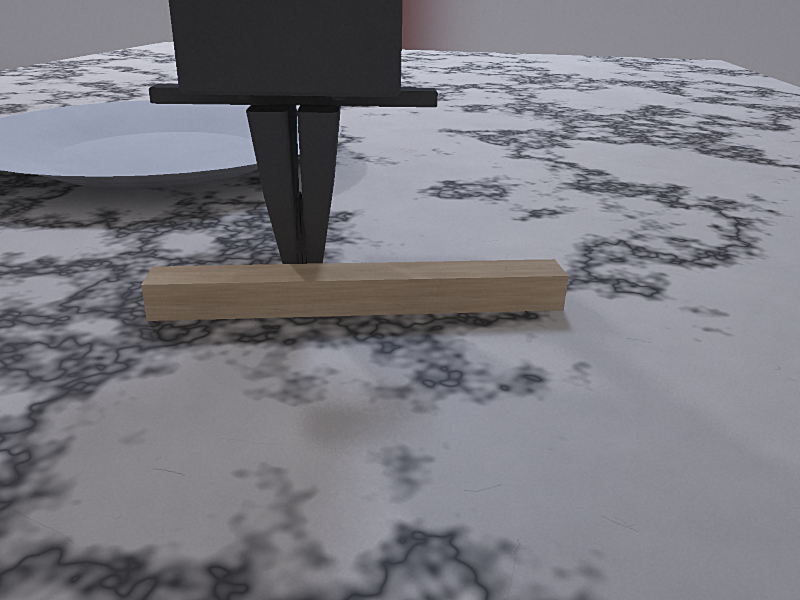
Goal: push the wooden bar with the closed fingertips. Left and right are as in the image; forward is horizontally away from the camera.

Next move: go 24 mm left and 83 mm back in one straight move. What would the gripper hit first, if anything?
The wooden bar
